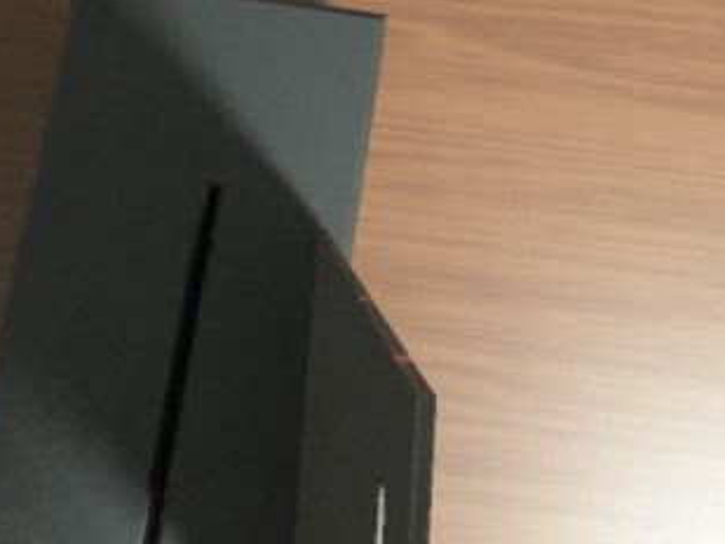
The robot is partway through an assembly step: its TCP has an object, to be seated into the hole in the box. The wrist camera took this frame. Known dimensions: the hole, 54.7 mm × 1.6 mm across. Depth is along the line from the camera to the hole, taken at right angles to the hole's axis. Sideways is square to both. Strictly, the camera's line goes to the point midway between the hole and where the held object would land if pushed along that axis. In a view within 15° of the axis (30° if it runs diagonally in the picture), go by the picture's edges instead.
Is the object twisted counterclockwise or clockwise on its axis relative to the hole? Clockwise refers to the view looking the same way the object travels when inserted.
counterclockwise
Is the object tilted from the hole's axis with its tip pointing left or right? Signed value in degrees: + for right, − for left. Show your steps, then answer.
Tip at [305, 445]
20 mm back along its center line: [311, 503]
If it were straight, that would be at [295, 500]
The difference has a component of 16.7 px right
At about 9.42 px/mm, that's 16.7 / 9.42 = 1.8 mm
Its back end leans asin(1.8 / 20) = 5° that way, so its tip points left
=> -5
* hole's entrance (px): [174, 401]
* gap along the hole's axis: 0.5 mm
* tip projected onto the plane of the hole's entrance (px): [305, 443]
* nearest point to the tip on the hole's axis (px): [173, 402]
